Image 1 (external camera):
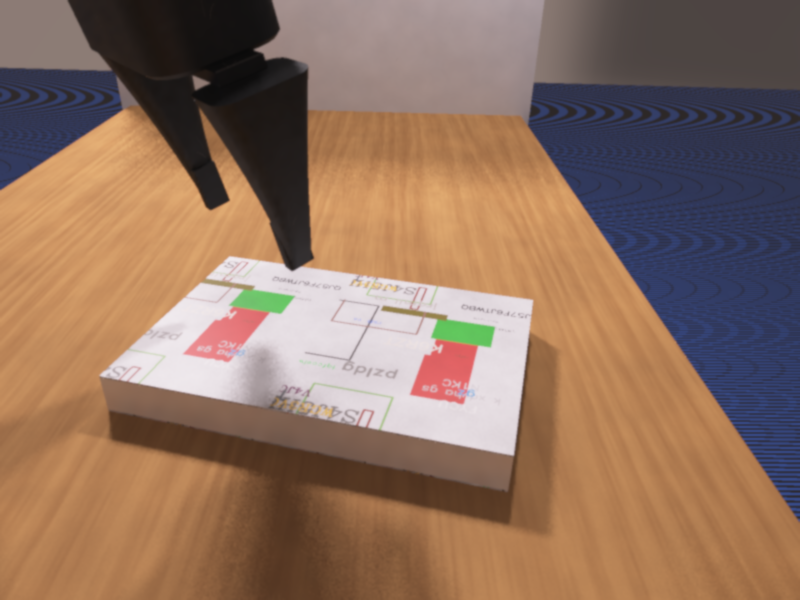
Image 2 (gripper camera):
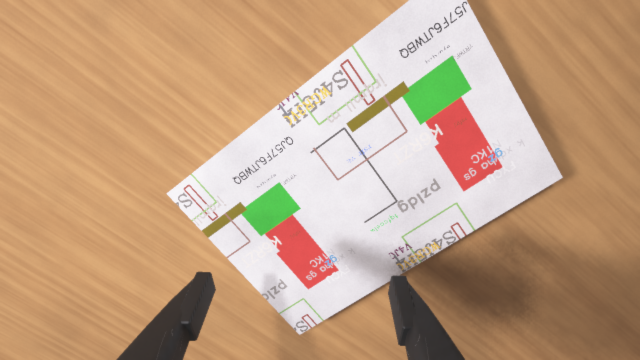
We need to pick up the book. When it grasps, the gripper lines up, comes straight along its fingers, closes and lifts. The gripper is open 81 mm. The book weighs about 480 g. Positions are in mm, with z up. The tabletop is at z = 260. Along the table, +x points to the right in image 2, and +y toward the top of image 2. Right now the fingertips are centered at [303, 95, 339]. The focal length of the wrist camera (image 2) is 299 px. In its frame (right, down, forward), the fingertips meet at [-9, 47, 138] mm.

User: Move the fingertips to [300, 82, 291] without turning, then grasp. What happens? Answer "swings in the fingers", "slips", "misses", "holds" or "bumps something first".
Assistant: misses
